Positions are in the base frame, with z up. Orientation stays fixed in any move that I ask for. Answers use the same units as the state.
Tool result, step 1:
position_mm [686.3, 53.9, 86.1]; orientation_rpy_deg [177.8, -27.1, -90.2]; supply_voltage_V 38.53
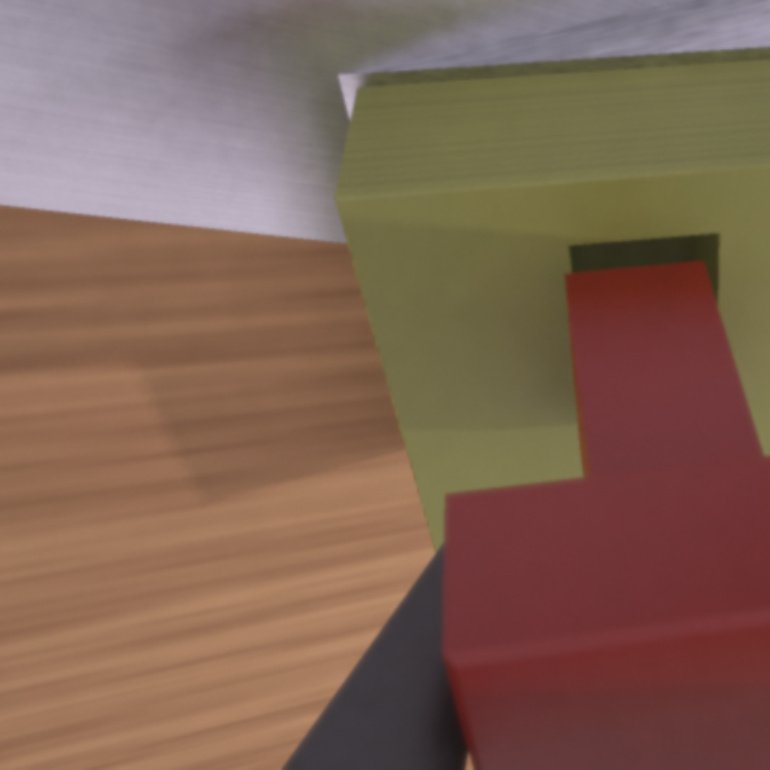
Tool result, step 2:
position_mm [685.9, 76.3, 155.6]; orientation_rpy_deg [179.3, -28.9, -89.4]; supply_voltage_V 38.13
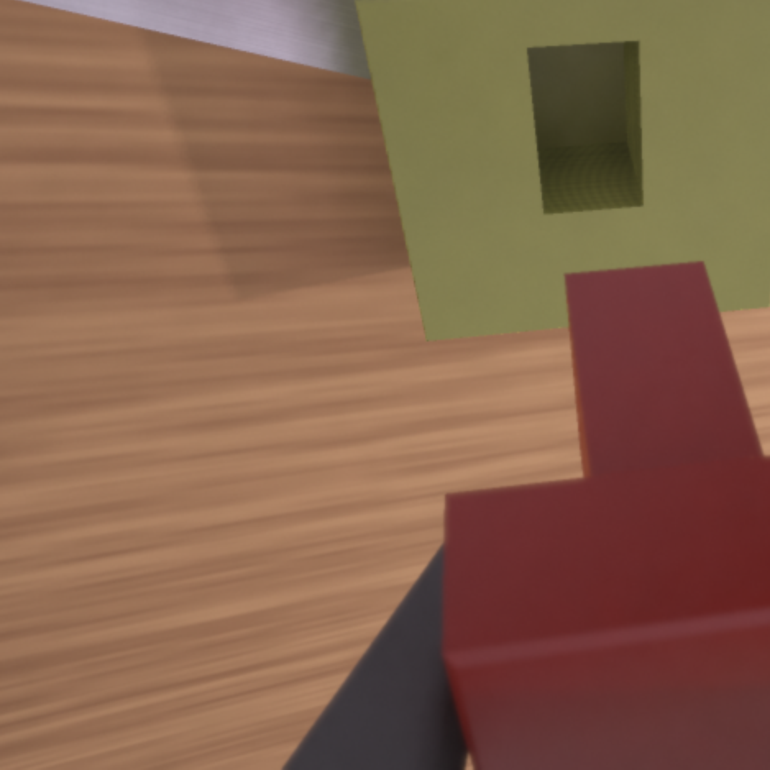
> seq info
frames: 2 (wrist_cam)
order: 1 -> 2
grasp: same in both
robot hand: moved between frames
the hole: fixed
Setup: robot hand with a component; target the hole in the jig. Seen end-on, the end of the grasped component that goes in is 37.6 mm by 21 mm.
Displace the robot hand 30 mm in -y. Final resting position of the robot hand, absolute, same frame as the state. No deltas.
[685.9, 46.3, 155.6]

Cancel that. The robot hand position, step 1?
[686.3, 53.9, 86.1]

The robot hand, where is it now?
[685.9, 76.3, 155.6]
